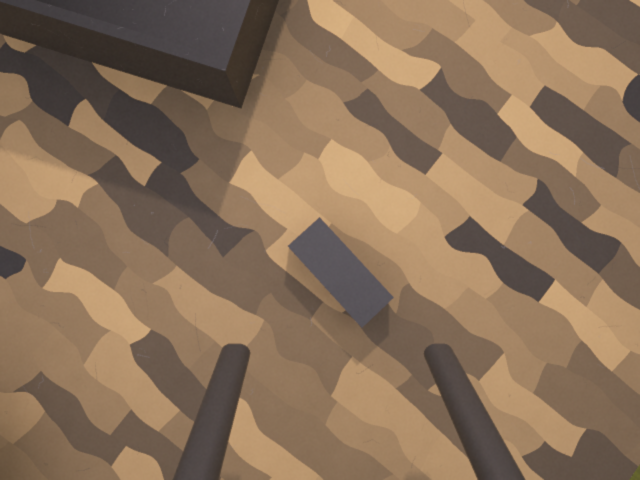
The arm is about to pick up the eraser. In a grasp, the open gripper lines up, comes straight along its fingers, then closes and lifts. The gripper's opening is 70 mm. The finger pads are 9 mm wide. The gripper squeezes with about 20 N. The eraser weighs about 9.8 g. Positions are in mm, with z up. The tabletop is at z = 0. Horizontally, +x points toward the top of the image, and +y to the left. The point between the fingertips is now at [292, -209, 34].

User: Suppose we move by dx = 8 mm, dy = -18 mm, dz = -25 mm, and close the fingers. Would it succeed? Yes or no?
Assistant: No

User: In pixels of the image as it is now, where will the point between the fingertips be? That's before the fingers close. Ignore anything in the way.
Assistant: [371, 323]

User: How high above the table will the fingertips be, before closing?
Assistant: 9 mm
